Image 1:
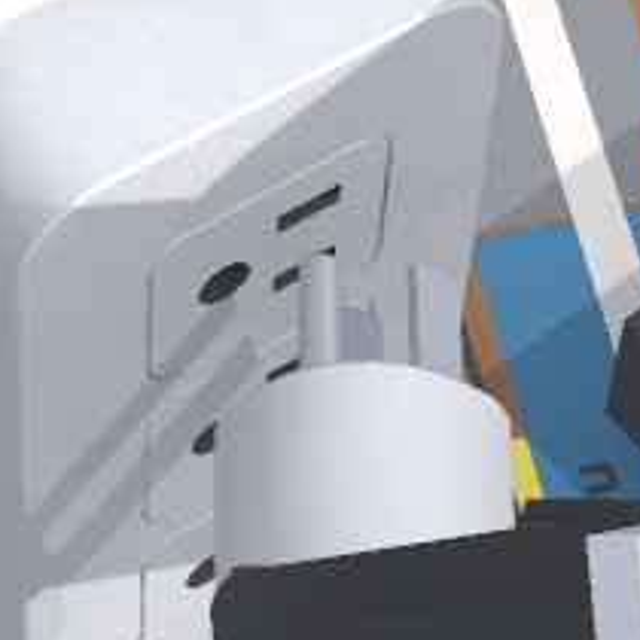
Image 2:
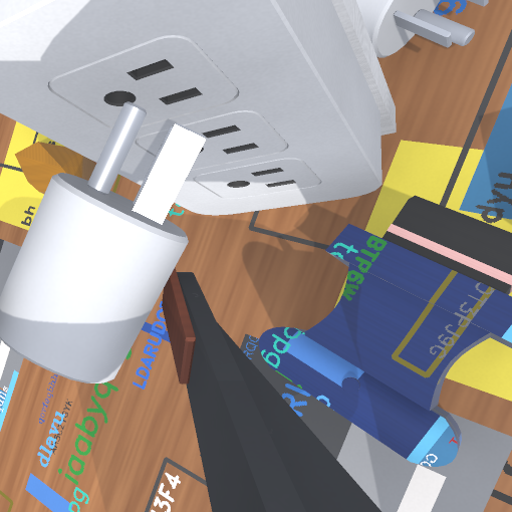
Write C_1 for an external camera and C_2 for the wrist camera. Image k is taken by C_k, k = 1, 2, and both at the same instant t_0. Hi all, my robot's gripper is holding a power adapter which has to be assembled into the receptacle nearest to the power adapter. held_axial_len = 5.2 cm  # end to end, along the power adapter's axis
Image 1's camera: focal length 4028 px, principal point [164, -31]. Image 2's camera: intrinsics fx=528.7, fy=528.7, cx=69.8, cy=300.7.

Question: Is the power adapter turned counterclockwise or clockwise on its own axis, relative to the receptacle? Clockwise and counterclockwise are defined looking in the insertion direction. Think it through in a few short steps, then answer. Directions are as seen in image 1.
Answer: Across its tip, its midline runs from [303, 254] to [415, 299]
Matched to the receptacle, that would run from [286, 275] to [433, 279]
So it's rolled about 37° clockwise
=> clockwise

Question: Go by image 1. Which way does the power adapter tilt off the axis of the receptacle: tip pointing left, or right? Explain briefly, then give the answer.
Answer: Tip at [360, 277]
30 mm back along its center line: [365, 525]
If it were straight, that would be at [517, 480]
The difference has a component of 147.9 px left
At about 9.35 px/mm, that's 147.9 / 9.35 = 15.8 mm
Its back end leans asin(15.8 / 30) = 32° that way, so its tip points right
=> right

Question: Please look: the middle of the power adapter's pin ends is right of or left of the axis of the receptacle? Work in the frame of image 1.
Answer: right

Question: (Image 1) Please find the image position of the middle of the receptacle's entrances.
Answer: [268, 259]

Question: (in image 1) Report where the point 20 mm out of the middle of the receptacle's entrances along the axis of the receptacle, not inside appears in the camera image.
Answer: [368, 391]

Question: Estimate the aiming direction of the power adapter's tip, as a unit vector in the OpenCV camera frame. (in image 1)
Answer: [0.01, -0.84, 0.54]

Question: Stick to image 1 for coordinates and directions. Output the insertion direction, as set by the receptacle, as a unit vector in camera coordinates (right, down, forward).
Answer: [-0.54, -0.69, 0.49]

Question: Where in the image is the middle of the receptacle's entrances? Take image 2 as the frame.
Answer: [143, 91]

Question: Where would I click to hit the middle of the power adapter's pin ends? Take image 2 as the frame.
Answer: [164, 119]

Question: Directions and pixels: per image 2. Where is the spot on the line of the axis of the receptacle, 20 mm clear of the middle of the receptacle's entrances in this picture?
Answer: [141, 185]

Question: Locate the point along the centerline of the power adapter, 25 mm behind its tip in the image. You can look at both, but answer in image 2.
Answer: [107, 234]

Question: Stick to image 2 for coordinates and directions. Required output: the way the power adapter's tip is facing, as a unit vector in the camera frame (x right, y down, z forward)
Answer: [0.42, -0.86, -0.30]

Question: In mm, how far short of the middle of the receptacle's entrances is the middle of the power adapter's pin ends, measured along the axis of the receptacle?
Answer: 8.7 mm

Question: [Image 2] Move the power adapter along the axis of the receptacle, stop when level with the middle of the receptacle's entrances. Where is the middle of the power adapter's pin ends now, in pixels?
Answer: [164, 76]

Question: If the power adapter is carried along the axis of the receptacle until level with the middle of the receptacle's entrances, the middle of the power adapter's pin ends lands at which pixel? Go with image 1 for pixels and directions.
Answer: [316, 221]

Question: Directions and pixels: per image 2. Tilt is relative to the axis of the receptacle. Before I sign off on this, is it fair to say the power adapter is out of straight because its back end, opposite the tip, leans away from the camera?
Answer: Yes

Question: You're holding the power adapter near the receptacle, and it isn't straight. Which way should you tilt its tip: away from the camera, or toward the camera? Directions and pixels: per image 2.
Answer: away
